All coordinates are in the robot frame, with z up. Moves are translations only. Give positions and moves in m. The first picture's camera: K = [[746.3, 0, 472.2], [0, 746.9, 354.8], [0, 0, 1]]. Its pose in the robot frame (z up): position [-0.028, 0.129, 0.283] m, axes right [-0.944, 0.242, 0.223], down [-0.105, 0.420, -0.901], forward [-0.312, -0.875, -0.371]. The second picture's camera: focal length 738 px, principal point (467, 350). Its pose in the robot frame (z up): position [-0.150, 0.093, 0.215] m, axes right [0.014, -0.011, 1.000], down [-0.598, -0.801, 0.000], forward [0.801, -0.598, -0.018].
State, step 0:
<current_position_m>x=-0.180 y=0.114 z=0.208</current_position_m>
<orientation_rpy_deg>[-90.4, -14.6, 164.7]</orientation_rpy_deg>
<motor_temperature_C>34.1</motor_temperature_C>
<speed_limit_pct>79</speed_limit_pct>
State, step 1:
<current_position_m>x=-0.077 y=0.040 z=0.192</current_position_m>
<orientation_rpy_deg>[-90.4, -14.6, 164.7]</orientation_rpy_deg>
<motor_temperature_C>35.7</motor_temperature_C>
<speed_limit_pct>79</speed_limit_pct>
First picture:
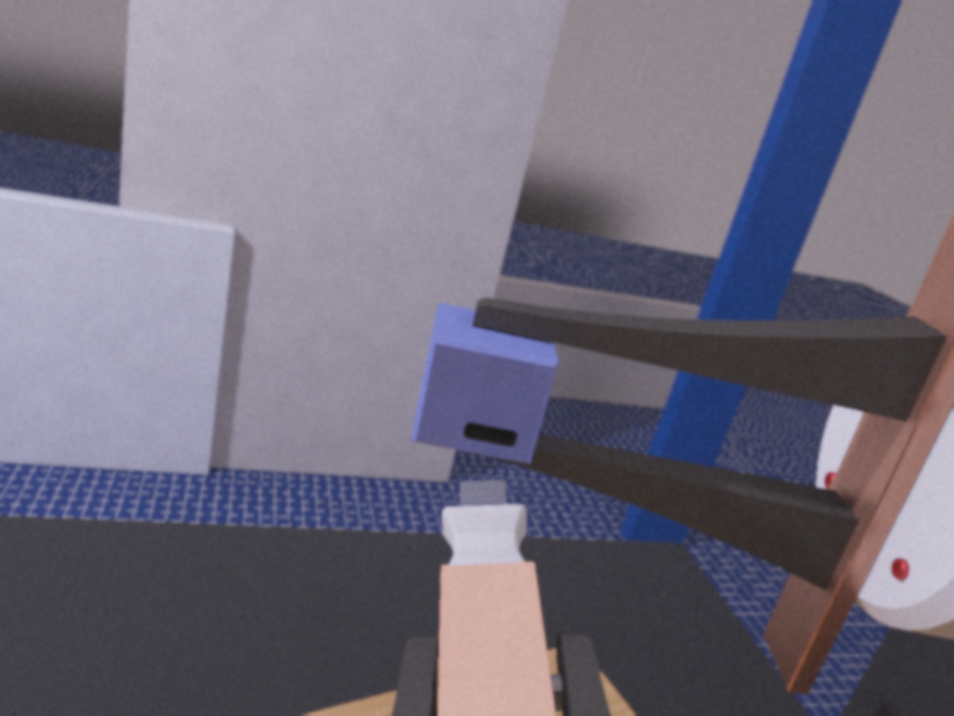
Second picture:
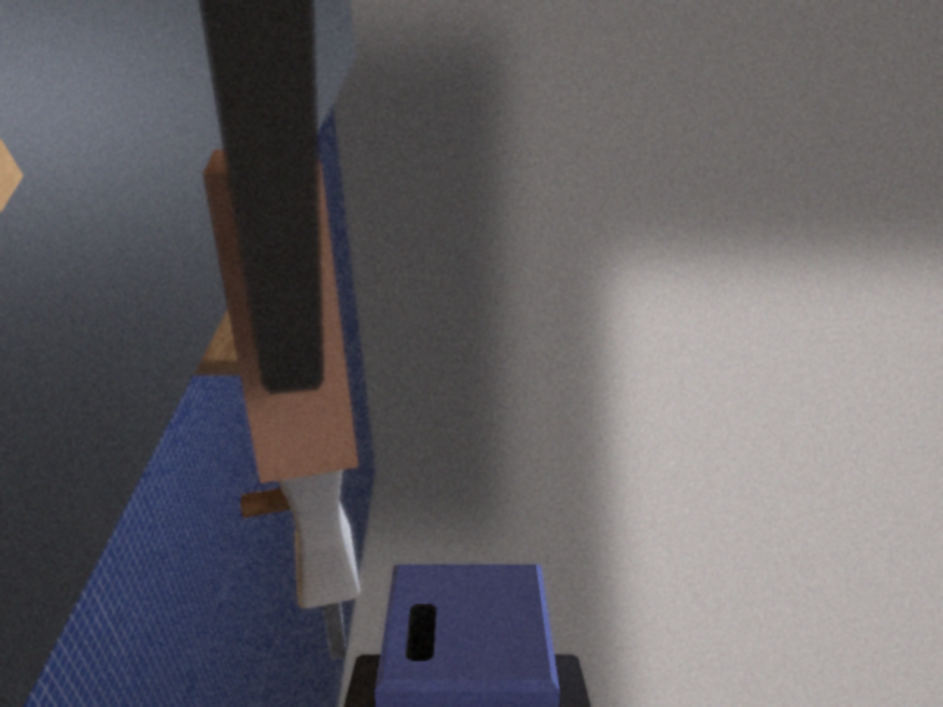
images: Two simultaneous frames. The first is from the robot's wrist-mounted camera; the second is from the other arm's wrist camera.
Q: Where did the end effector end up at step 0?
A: x=-0.180 y=0.114 z=0.208

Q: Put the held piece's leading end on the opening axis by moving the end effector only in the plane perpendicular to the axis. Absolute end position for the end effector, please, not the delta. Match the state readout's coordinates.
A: x=-0.076 y=0.040 z=0.205

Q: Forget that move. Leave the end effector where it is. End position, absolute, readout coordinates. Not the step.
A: x=-0.077 y=0.040 z=0.192

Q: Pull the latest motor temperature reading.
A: 35.7 C
